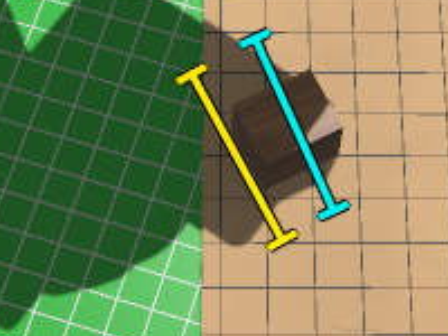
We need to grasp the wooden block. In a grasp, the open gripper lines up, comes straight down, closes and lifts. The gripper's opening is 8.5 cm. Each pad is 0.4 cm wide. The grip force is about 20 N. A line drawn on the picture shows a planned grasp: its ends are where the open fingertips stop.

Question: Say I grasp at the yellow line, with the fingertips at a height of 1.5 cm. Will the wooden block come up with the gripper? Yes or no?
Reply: No
